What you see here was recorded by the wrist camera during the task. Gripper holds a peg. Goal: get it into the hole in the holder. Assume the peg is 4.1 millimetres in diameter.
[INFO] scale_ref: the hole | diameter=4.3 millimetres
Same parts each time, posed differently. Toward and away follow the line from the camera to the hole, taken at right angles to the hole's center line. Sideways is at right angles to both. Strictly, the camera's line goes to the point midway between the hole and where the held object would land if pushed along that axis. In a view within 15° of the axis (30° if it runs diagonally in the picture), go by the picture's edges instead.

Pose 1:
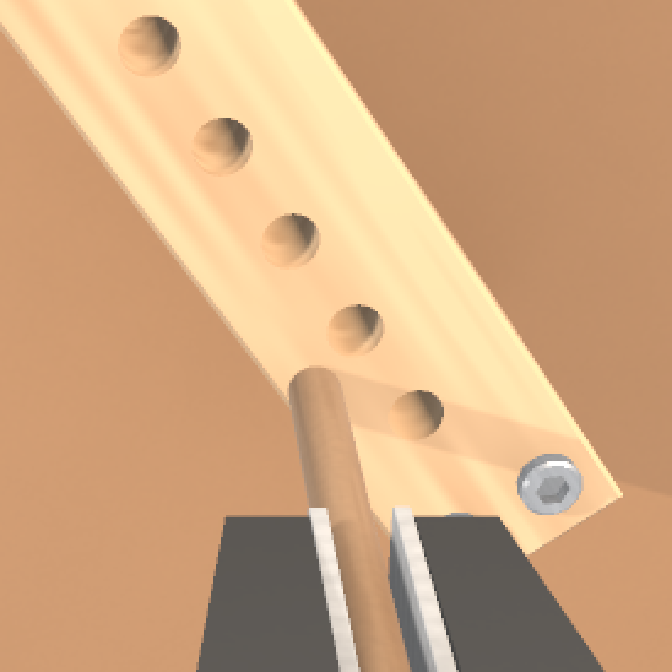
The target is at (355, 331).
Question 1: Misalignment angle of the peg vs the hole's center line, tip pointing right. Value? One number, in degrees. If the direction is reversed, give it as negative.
4
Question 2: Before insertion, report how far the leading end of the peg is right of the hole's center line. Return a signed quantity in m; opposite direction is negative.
-0.005
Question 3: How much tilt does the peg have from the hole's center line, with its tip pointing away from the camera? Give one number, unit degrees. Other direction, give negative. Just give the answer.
5
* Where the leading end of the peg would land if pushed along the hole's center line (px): (313, 388)

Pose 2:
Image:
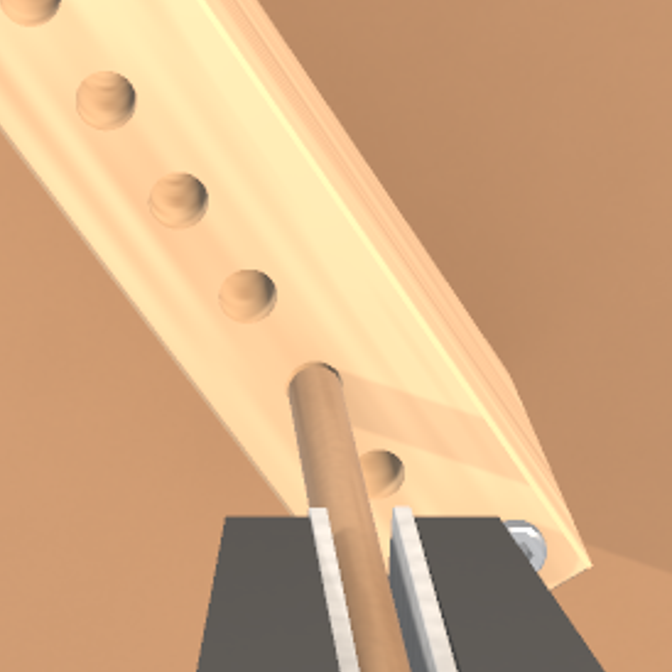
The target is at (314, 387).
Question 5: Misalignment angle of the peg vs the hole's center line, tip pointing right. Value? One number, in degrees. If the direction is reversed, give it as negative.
0
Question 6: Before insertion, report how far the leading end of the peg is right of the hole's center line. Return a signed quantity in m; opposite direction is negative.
0.000
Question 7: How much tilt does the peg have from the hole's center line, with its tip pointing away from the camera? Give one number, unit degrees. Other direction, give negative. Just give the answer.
0
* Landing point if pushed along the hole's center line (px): (314, 387)

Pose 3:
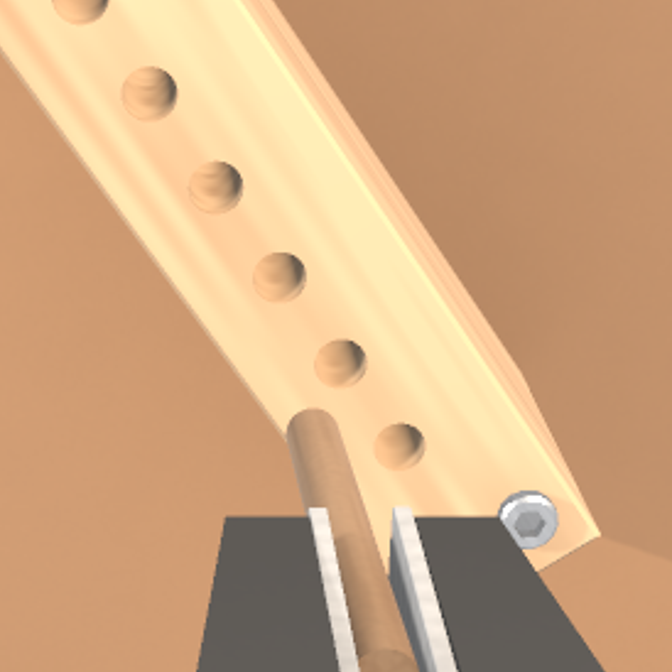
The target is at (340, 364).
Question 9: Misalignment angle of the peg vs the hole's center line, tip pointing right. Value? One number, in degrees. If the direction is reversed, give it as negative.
-1
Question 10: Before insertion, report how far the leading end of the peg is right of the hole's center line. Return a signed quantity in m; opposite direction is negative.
-0.003
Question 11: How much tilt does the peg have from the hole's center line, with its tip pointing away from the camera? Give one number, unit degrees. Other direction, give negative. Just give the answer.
5
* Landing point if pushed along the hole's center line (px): (299, 375)

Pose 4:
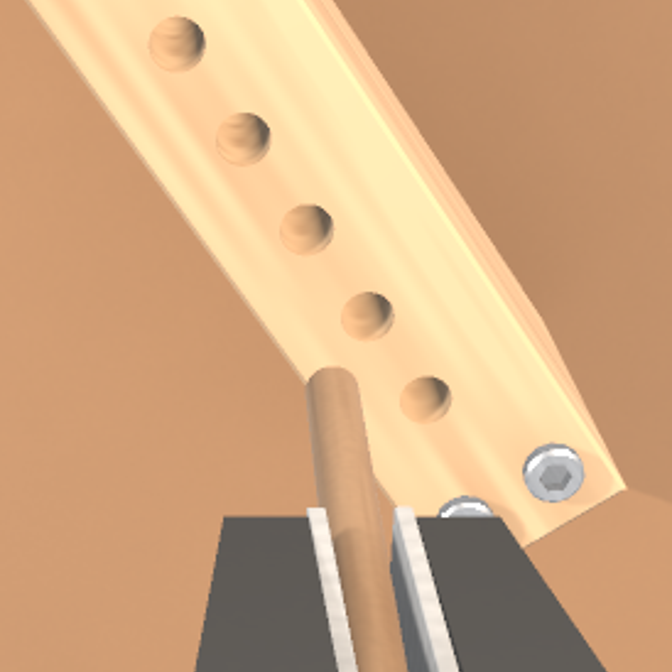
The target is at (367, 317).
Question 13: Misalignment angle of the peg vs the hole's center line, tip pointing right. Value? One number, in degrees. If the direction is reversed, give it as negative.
2
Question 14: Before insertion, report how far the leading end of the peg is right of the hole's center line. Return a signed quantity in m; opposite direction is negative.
-0.004
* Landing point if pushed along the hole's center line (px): (317, 328)

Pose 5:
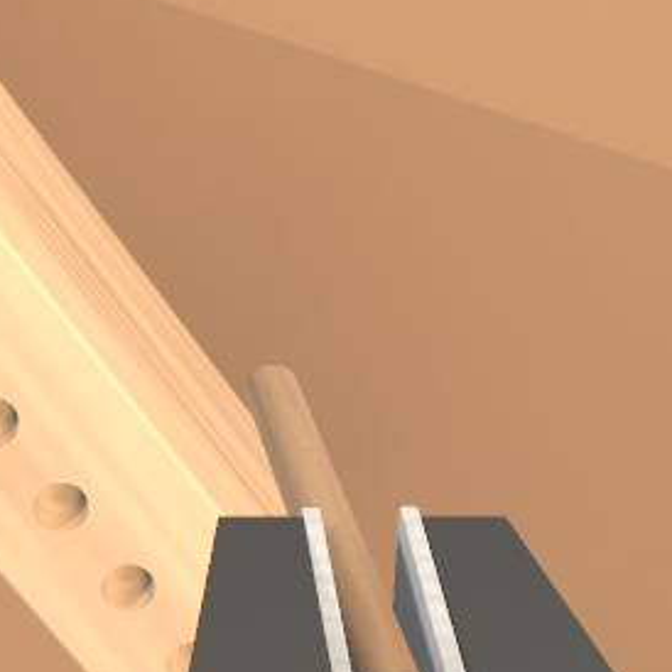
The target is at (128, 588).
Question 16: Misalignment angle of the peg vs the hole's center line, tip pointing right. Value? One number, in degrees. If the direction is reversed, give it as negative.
-3
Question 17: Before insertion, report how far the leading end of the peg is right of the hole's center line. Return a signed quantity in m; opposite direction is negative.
0.014
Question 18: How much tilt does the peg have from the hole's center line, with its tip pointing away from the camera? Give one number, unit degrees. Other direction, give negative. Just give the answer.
-1
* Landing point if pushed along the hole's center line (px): (269, 383)

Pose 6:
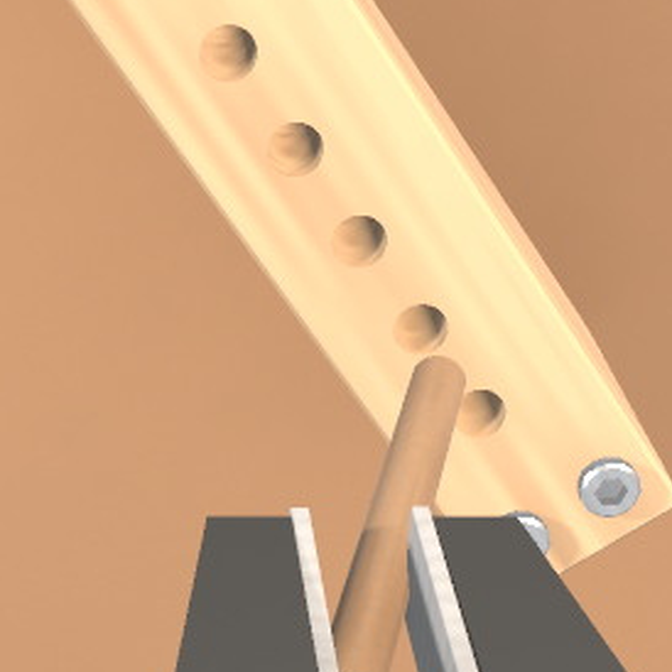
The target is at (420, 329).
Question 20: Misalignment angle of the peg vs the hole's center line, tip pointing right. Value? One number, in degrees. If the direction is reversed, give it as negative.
15
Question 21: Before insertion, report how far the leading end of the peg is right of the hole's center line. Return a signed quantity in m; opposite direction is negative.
0.000
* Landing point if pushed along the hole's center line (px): (420, 329)

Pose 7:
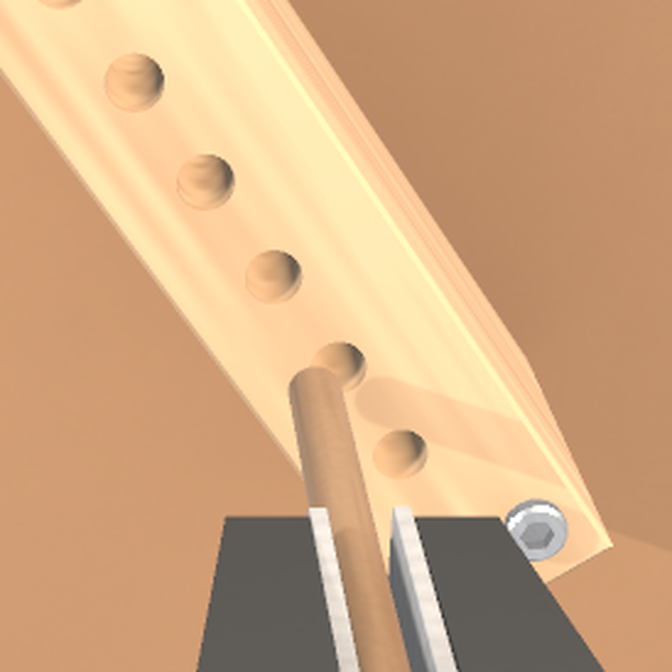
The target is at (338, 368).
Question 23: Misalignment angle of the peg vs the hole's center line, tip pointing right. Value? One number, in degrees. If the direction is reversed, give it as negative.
0
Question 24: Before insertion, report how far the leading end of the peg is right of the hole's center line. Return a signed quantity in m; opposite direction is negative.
-0.002
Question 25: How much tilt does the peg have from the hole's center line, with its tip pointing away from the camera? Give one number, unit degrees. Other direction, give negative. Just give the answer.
0
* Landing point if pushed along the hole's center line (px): (311, 376)

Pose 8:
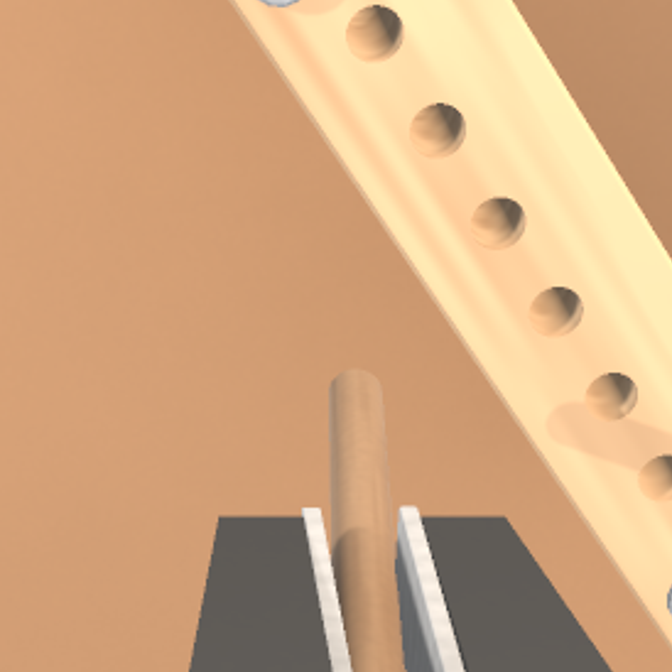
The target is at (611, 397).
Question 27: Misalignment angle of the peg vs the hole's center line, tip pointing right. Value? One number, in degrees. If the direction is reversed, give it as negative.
4
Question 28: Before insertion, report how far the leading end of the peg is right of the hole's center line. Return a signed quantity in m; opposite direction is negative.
-0.018
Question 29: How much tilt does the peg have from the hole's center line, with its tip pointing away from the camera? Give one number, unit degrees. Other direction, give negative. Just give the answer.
2
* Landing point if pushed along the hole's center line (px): (342, 345)
